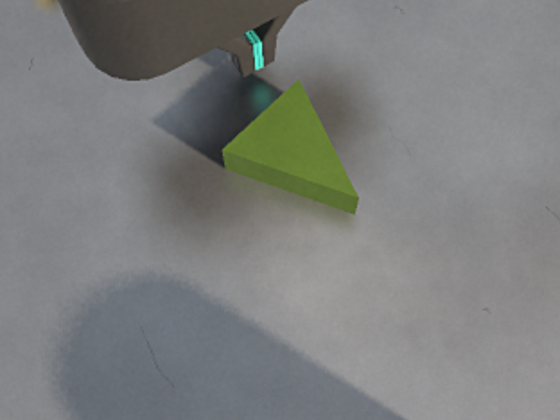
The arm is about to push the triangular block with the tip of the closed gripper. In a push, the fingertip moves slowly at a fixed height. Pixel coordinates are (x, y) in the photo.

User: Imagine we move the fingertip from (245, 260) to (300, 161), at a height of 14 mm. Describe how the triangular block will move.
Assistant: It slides, and turns counterclockwise by about 30° (seen from above).
